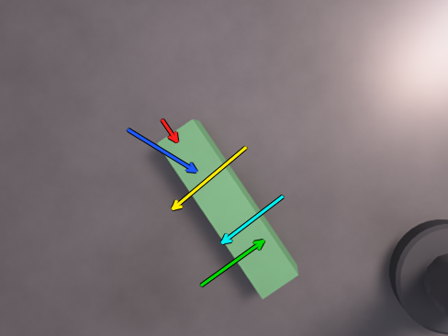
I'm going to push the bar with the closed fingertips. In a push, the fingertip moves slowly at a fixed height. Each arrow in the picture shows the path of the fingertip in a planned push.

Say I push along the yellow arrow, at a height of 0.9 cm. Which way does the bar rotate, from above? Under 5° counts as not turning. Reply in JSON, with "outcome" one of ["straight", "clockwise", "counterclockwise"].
{"outcome": "counterclockwise"}
